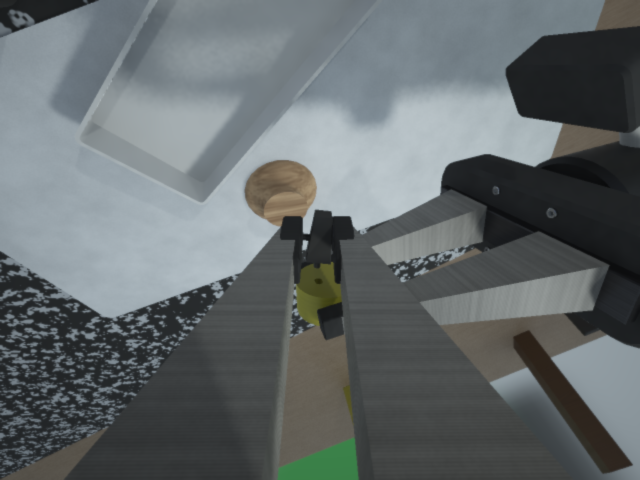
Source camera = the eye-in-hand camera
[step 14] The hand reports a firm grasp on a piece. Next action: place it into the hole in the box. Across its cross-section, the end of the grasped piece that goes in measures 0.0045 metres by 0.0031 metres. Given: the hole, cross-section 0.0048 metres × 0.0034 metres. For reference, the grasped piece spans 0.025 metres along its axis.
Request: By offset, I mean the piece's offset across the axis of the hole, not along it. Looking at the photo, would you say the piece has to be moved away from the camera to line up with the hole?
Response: No
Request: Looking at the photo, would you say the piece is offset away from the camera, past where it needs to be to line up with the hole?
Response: Yes
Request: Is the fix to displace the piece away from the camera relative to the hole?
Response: No
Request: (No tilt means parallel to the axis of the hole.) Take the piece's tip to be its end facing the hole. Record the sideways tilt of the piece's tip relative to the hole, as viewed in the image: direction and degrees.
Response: Left, 7°
